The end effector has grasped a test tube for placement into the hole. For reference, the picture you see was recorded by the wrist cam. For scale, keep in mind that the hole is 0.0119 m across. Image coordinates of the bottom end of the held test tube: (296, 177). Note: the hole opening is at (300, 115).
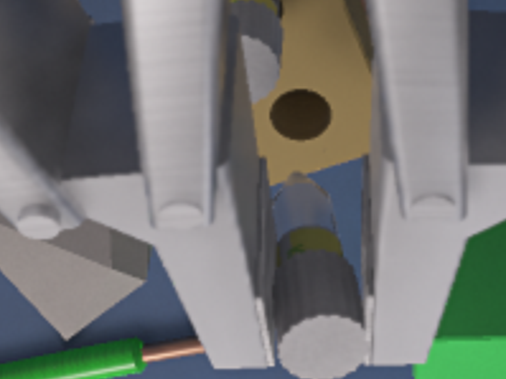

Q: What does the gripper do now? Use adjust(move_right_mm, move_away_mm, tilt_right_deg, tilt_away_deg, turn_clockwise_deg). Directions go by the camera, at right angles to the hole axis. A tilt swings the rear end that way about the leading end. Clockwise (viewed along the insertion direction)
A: adjust(0.3, 0.8, -7, 1, 0)

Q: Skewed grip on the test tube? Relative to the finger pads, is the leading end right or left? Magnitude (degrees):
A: Left, 6.6°

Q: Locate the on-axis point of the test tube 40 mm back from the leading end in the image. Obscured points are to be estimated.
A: (322, 336)

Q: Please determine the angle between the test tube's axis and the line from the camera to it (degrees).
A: 34.3°

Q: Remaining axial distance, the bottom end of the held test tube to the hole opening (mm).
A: 22.7 mm

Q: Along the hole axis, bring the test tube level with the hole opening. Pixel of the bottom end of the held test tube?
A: (299, 111)
